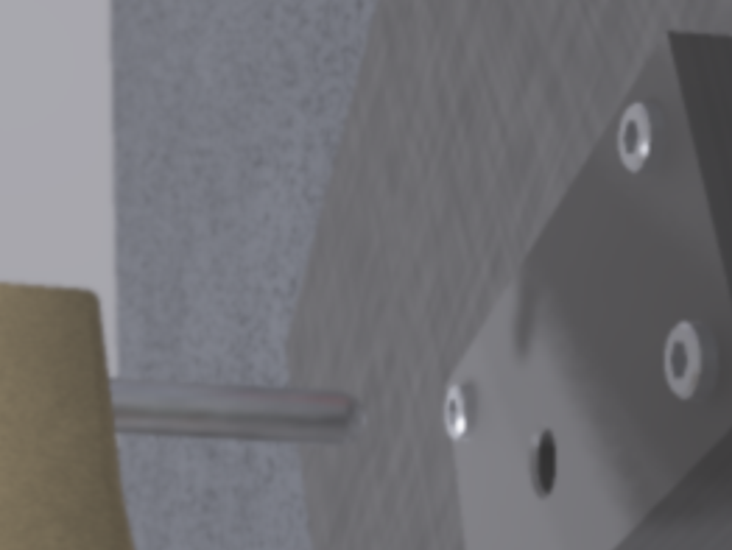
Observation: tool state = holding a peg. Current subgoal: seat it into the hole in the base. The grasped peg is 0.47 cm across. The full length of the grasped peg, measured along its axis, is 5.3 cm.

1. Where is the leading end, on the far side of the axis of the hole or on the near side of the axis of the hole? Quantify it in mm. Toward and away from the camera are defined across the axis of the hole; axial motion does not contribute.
far side, 8.1 mm
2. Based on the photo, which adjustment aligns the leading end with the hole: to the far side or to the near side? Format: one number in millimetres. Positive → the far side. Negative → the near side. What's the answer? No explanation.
-8.1
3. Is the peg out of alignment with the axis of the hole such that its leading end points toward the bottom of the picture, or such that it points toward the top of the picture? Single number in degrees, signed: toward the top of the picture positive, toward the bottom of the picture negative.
1
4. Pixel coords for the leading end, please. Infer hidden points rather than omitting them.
(365, 419)
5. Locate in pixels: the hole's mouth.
(542, 460)
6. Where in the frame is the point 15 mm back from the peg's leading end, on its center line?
(191, 409)
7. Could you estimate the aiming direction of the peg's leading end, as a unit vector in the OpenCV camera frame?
[1.00, 0.06, 0.02]
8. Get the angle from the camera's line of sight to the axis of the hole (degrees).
70°
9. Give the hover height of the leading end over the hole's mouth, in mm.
12.6 mm
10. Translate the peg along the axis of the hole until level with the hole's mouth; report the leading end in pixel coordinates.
(509, 429)
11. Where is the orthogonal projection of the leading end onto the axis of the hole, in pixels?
(389, 449)
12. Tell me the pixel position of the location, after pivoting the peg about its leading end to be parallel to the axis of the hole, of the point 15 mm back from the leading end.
(191, 407)
